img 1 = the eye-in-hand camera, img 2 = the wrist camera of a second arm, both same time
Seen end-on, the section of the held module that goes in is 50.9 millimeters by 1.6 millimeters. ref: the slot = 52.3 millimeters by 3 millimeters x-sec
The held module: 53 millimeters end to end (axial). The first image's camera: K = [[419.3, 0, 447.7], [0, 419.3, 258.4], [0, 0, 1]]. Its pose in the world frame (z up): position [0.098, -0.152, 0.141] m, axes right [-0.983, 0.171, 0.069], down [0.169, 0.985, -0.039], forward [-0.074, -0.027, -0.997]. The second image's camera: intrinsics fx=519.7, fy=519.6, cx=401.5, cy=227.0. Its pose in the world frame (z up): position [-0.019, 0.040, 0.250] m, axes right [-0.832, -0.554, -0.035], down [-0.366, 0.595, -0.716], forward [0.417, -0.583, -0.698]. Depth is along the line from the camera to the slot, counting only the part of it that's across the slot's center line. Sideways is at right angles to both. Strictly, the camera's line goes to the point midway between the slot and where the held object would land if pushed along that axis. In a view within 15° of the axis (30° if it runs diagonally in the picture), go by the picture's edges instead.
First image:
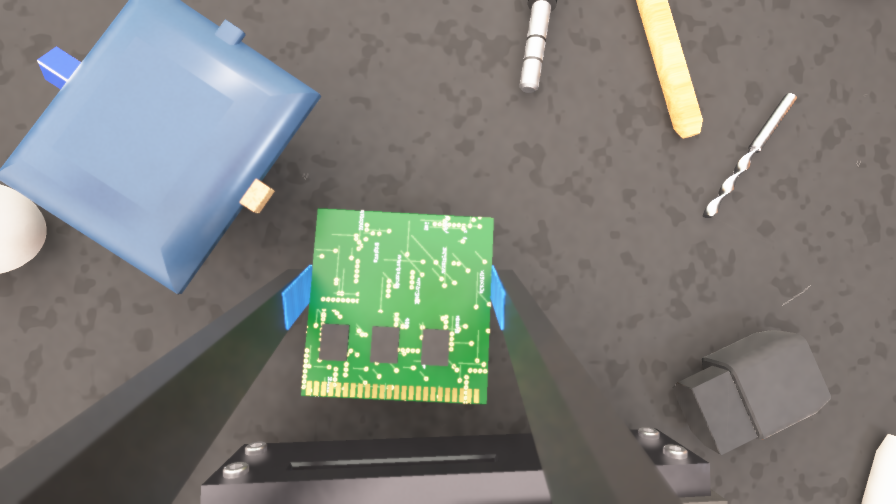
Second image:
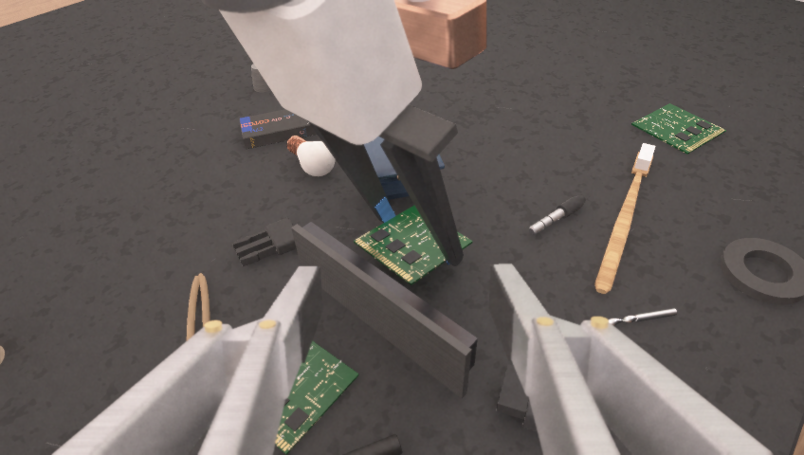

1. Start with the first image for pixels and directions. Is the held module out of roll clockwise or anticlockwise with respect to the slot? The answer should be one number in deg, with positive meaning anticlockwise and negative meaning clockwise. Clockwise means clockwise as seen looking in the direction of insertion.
-3
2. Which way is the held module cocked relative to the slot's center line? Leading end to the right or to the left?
Left
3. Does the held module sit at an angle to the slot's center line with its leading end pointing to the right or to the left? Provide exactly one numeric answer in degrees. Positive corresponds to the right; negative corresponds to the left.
-4
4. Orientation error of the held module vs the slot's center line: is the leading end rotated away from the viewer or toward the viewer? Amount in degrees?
Toward, 4°
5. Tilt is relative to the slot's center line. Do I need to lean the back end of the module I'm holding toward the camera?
Yes.
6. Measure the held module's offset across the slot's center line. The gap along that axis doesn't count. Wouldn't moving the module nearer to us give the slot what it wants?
Yes
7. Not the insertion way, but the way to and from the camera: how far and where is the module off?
7.6 mm too far from the camera
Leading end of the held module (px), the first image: (394, 399)
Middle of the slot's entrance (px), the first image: (394, 462)
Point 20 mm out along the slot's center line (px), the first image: (394, 383)
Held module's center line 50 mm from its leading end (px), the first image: (405, 222)
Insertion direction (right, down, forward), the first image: [0.01, 1.00, -0.04]
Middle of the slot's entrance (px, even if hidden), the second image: (363, 267)
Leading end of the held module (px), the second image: (380, 262)
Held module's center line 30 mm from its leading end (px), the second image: (417, 239)
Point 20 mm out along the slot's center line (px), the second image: (388, 247)
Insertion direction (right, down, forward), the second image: [-0.68, 0.53, -0.51]
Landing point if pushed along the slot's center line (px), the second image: (364, 275)
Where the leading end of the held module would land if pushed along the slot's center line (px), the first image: (394, 450)
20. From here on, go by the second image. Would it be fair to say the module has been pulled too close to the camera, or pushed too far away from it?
pushed
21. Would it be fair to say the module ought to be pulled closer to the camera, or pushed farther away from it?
pulled
